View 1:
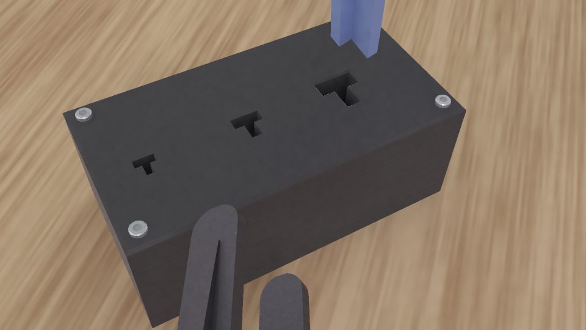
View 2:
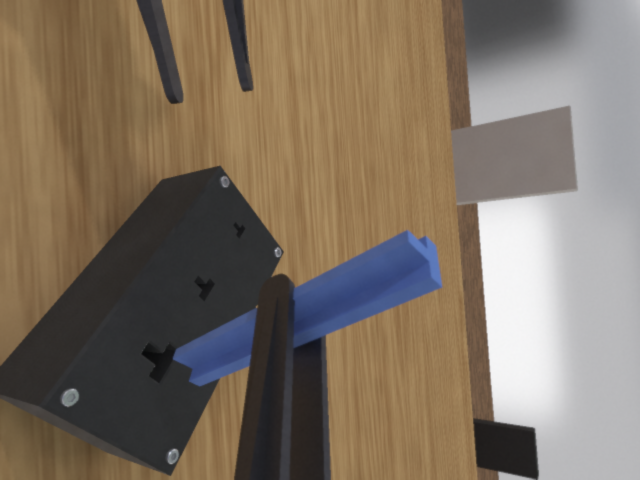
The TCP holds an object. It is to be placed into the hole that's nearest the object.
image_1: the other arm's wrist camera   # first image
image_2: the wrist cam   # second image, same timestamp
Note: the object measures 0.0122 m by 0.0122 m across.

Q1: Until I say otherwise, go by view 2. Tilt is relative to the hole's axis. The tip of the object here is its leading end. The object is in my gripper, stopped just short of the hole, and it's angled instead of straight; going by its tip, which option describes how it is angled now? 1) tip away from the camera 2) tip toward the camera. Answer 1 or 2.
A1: 1
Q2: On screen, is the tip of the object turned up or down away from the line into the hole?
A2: down
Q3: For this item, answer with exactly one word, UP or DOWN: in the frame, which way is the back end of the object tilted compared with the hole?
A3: UP
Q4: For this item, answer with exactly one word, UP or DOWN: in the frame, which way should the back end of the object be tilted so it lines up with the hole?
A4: DOWN
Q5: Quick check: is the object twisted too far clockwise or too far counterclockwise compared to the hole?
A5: counterclockwise
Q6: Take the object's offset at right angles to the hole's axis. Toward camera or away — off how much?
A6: 4.0 mm toward the camera.
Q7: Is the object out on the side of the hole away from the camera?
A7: No
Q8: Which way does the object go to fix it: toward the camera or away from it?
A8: Away from the camera, 4.0 mm.
